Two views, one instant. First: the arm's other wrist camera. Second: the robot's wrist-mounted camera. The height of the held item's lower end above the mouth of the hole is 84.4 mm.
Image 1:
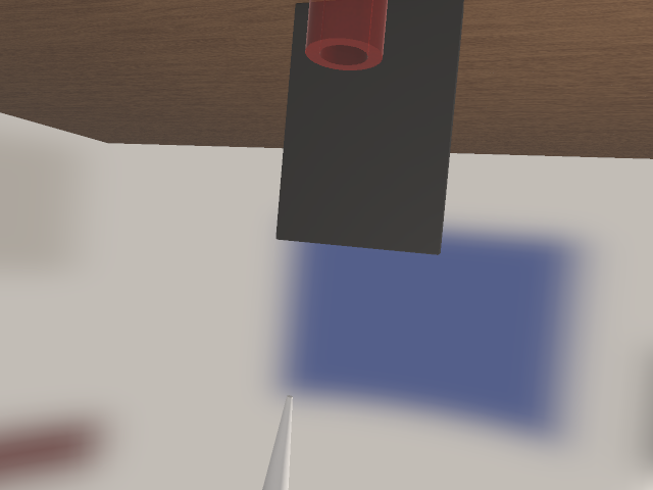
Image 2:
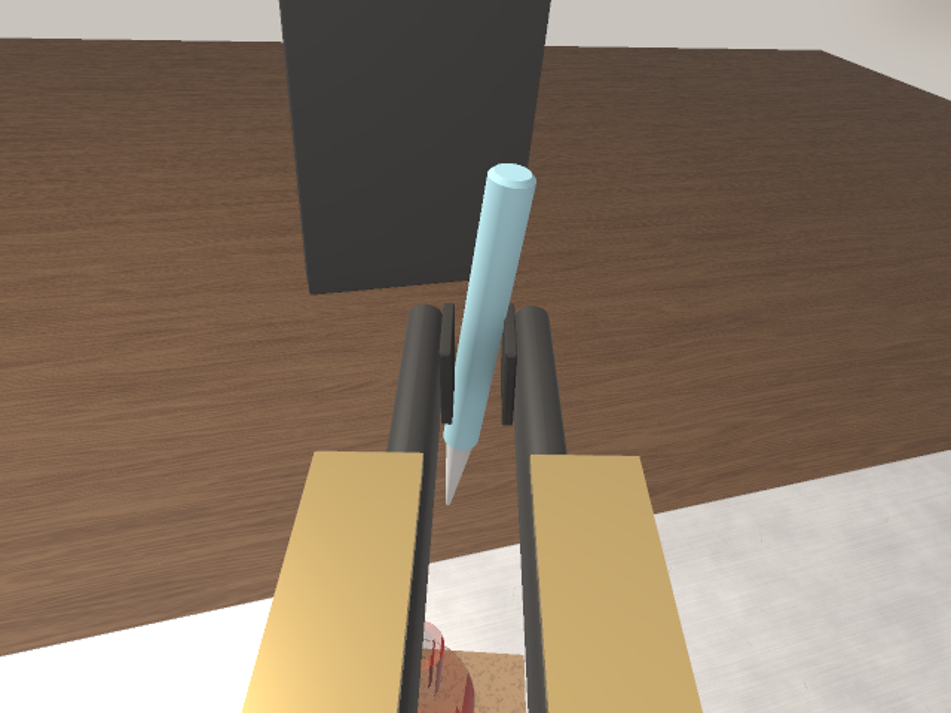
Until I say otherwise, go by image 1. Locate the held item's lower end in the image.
(289, 396)
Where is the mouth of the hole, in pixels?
(343, 55)
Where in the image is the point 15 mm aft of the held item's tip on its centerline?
(280, 456)
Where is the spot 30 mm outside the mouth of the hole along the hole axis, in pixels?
(332, 179)
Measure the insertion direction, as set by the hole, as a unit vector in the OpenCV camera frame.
[0.09, -1.00, -0.03]
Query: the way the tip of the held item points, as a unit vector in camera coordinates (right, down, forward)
[0.15, -0.99, 0.01]
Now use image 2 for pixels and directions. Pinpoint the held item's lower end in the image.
(447, 502)
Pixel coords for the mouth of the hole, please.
(419, 644)
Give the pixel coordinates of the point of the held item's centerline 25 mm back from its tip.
(459, 446)
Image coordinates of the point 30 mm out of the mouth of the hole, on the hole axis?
(421, 601)
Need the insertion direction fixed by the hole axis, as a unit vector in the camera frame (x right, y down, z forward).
[-0.08, 0.77, 0.63]
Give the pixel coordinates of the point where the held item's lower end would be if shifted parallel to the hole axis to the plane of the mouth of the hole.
(435, 646)
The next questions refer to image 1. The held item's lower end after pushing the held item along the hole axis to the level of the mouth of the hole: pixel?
(319, 53)
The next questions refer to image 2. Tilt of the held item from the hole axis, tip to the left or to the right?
Left
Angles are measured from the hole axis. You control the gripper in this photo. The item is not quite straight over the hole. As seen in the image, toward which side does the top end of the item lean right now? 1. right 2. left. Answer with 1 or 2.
1
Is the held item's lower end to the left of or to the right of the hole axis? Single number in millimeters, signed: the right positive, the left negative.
6.0
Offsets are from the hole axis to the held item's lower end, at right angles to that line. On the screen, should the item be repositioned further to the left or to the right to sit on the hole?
It should be repositioned further to the left.
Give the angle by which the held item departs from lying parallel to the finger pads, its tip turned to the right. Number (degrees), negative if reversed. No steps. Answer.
-8
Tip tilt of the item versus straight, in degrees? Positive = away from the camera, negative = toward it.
+2°
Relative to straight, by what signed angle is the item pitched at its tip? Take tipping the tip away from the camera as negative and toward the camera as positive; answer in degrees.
-2°
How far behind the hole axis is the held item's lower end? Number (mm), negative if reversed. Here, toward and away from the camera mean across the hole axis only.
-0.1
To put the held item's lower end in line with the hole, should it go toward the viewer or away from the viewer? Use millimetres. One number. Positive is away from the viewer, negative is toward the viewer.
0.1
